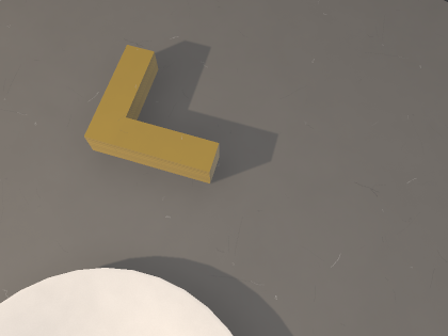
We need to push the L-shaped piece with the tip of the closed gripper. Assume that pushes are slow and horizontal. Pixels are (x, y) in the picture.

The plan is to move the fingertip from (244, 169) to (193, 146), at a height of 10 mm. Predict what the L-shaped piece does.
It slides along with almost no turn.
